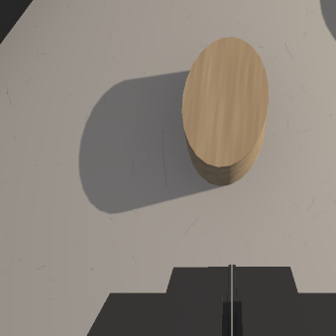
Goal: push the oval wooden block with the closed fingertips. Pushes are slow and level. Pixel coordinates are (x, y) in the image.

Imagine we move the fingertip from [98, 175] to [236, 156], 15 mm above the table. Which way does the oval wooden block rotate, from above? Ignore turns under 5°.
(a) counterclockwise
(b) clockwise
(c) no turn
a

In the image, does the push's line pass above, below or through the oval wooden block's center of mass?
Below it

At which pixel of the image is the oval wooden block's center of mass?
[225, 110]

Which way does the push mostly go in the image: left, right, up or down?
right
